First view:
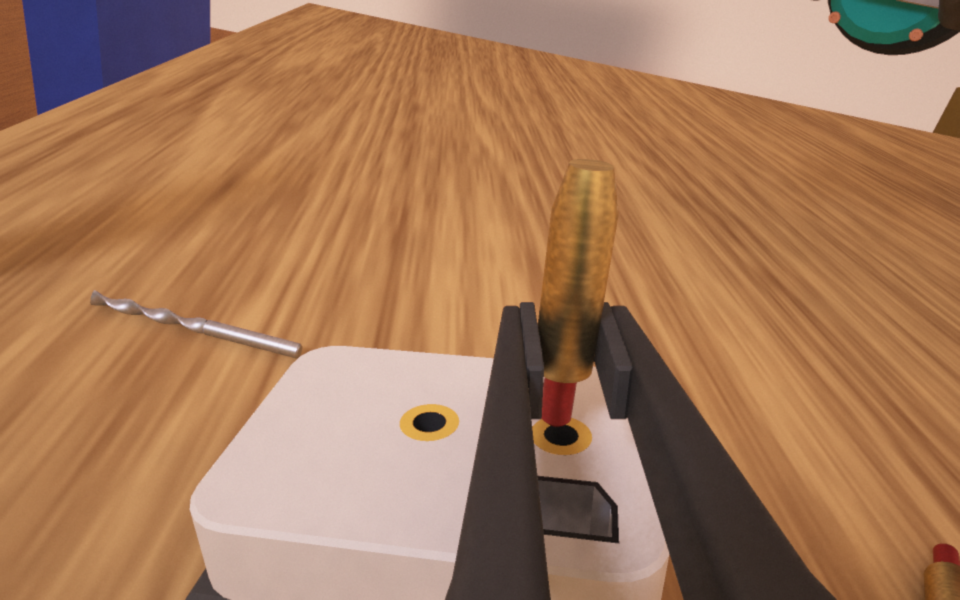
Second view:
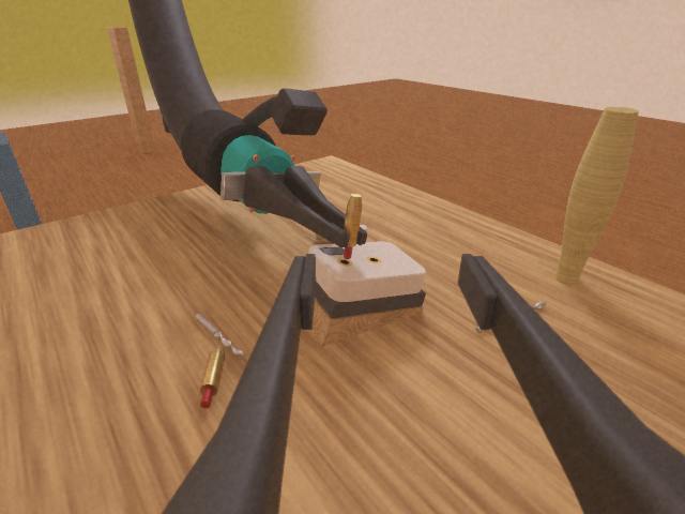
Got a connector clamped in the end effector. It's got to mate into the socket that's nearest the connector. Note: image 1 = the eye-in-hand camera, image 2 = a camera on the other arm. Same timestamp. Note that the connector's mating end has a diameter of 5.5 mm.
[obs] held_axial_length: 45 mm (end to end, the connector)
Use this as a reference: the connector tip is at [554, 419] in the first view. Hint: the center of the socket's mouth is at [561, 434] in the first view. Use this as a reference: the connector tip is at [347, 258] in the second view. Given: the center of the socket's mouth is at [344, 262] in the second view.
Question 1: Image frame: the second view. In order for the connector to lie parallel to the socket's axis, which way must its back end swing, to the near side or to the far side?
far side

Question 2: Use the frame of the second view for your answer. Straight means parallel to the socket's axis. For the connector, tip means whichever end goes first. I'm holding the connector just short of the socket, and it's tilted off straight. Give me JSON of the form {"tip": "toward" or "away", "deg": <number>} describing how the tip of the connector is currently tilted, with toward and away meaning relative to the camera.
{"tip": "away", "deg": 3}

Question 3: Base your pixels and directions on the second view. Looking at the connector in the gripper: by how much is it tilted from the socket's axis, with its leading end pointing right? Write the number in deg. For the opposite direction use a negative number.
+3

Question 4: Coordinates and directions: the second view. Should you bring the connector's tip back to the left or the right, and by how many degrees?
The left, 3°

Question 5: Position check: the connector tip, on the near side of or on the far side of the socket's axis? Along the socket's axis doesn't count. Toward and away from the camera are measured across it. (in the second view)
far side

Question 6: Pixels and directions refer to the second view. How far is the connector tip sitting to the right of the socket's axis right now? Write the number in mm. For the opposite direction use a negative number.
+1.1
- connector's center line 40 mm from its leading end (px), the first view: [586, 198]
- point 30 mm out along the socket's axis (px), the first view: [571, 280]
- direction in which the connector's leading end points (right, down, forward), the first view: [-0.07, 0.89, 0.46]
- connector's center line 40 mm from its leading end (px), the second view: [355, 202]
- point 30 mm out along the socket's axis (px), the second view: [352, 221]
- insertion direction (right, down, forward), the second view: [-0.17, 0.89, 0.42]
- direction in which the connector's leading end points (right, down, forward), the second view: [-0.12, 0.88, 0.46]
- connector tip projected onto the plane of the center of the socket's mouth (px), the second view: [346, 262]
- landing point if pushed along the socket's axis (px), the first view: [554, 434]

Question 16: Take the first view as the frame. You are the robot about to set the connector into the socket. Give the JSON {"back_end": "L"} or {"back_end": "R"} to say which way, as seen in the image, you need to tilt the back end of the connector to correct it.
{"back_end": "L"}

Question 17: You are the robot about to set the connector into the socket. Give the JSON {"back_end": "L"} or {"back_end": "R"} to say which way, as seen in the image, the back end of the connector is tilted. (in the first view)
{"back_end": "R"}
